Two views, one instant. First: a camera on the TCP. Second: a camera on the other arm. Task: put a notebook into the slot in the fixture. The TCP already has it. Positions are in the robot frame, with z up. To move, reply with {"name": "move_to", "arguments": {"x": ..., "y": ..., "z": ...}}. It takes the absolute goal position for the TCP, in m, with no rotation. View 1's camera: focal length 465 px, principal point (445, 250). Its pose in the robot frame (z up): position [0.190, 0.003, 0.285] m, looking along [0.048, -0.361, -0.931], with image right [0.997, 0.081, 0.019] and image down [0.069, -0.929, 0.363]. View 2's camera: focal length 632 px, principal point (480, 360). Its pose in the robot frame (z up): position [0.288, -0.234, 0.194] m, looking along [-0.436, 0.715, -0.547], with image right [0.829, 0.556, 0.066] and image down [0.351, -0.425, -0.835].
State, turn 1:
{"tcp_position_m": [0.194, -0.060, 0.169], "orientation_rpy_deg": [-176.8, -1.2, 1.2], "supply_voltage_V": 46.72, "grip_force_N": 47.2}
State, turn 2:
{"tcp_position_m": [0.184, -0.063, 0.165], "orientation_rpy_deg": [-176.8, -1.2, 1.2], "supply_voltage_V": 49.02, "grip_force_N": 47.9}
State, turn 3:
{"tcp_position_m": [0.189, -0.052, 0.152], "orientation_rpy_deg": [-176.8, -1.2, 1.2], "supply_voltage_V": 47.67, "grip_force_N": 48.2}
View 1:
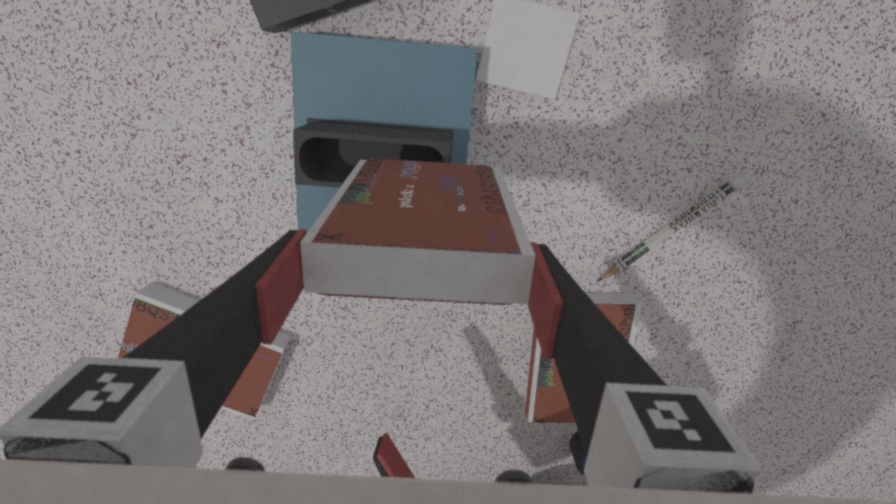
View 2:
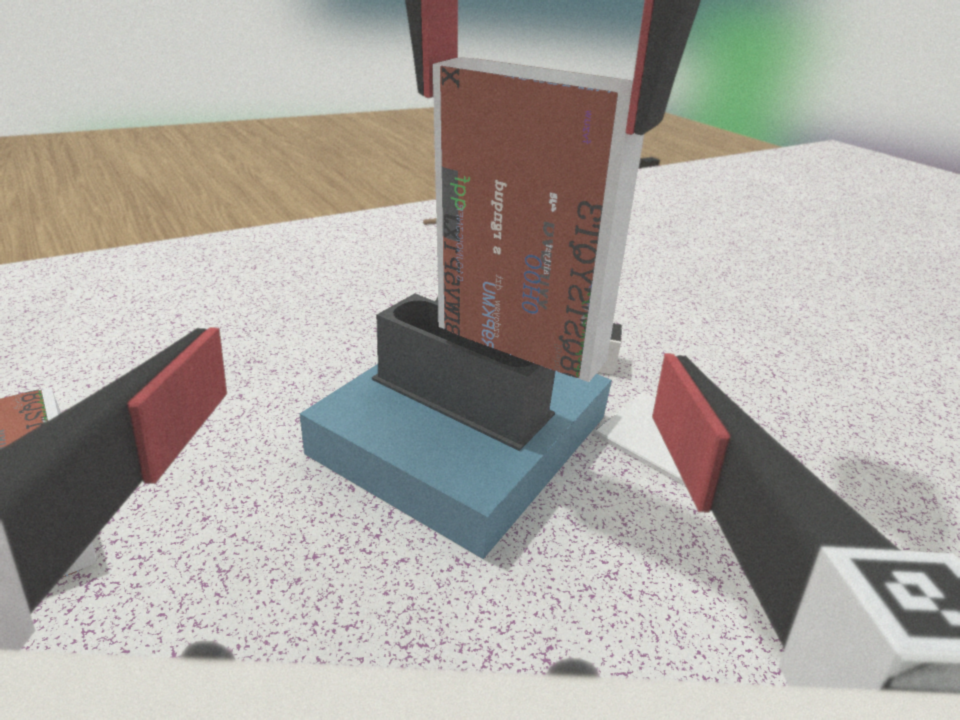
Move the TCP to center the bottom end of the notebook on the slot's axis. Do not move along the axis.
{"name": "move_to", "arguments": {"x": 0.161, "y": -0.048, "z": 0.152}}
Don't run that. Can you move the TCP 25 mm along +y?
{"name": "move_to", "arguments": {"x": 0.189, "y": -0.027, "z": 0.152}}
